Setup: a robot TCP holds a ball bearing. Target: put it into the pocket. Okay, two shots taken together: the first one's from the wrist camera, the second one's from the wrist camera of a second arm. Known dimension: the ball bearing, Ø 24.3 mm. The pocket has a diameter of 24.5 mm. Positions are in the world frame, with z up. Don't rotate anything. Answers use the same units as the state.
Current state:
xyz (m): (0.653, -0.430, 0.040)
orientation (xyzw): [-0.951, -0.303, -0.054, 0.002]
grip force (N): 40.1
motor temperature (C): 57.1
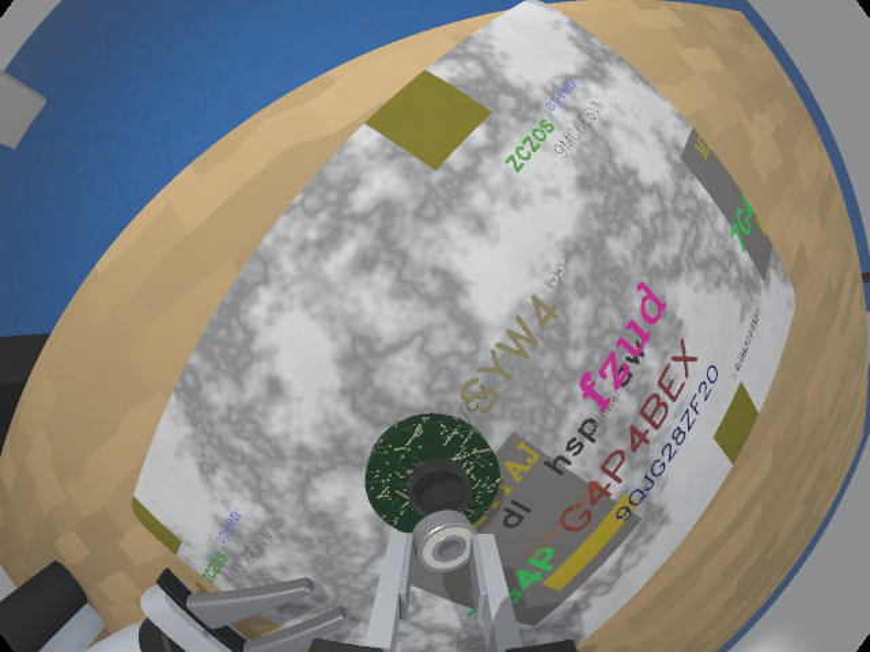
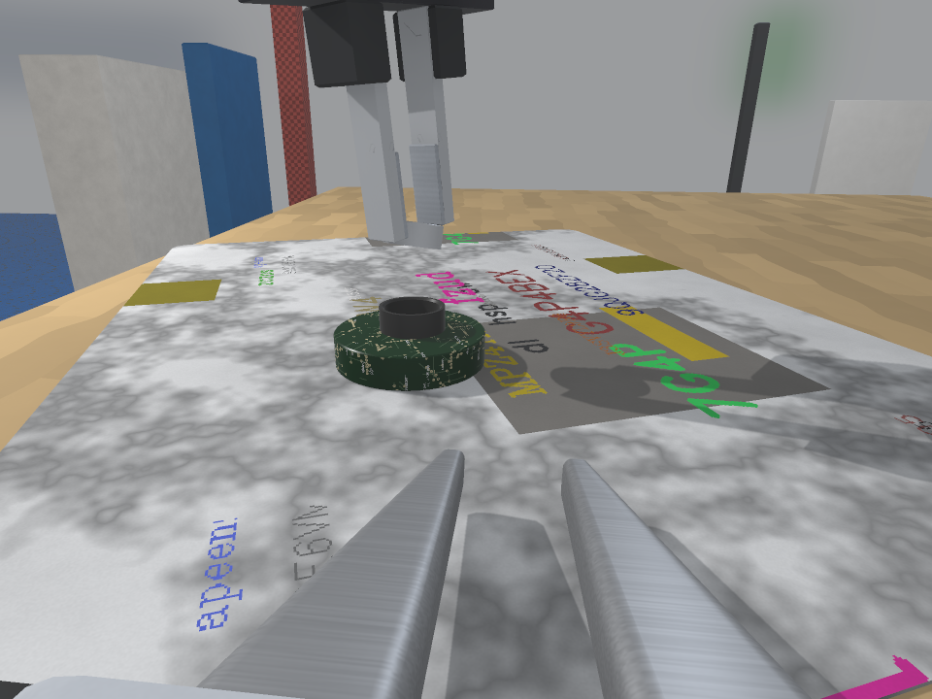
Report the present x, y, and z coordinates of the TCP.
(0.653, -0.430, 0.040)
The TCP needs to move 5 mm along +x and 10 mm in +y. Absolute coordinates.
(0.658, -0.420, 0.040)
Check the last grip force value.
40.1 N
